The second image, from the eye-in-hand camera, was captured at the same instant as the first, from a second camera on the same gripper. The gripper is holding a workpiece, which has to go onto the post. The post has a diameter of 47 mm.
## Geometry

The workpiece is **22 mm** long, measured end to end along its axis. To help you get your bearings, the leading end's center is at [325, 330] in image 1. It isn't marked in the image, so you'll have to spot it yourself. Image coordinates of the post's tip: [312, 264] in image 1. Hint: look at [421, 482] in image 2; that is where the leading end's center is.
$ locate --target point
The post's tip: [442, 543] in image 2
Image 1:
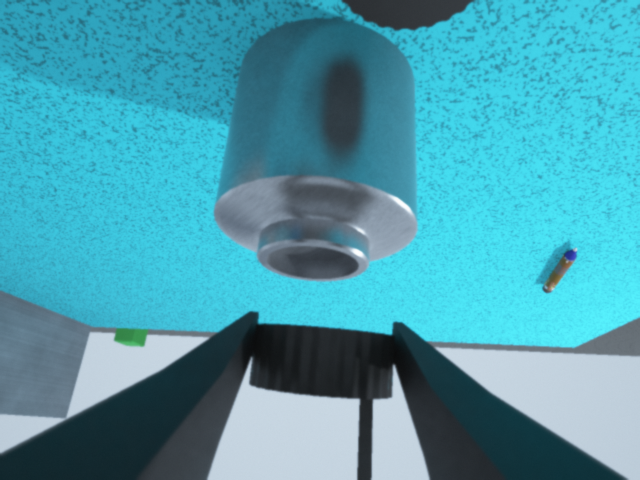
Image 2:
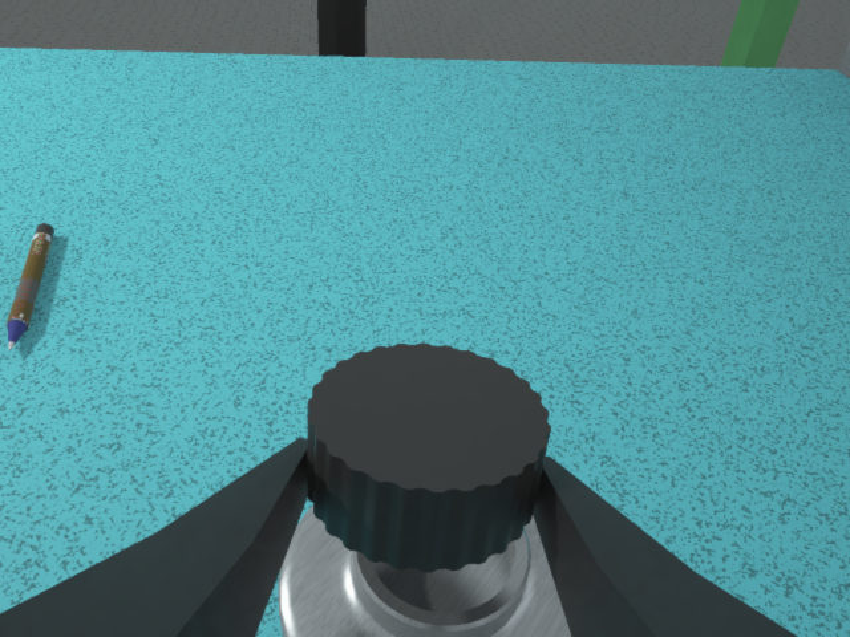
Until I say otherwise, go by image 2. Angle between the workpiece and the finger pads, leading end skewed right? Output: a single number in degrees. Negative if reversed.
-1
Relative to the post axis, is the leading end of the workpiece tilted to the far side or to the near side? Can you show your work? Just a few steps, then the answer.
Leading end at [421, 482]
20 mm back along its center line: [429, 414]
If it were straight, that would be at [427, 424]
The difference has a component of 11.3 px to the far side
At about 3.35 px/mm, that's 11.3 / 3.35 = 3.4 mm
Its tail end leans asin(3.4 / 20) = 10° that way, so its leading end points to the near side
So: Near side
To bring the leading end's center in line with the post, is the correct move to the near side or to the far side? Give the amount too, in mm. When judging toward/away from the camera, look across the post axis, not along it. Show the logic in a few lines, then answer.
Image 2: leading end at [421, 482], post at [442, 543]
Image 1: leading end at [325, 330], post at [312, 264]
Let g be the gap along the axis, d the offset away from image 2's camera, and s the offset to the right in image 2
s ≈ -6.9 mm
In image 2 it looks 13.0 mm out along the axis: 0.56 g + 0.83 d + 0.03 s = 13.0
In image 1 it looks 25.2 mm out along the axis: 0.94 g + 0.35 d - 0.02 s = 25.2
Solving: g = 27.7 mm, d = -2.8 mm
So: 2.8 mm to the far side
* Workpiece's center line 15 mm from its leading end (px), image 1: [322, 370]
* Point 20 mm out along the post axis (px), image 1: [308, 311]
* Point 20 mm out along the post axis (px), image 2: [448, 496]
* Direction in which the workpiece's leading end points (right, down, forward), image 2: [-0.09, 0.86, 0.49]
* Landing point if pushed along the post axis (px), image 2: [414, 549]
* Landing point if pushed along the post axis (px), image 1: [329, 263]
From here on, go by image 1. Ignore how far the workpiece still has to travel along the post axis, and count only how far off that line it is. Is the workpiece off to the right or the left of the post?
It's off to the right.
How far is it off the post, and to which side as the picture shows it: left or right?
7.0 mm to the right
